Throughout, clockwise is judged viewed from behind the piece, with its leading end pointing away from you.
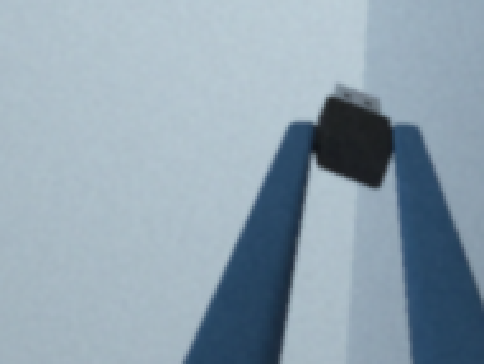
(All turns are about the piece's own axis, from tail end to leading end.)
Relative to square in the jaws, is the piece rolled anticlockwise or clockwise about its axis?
Clockwise
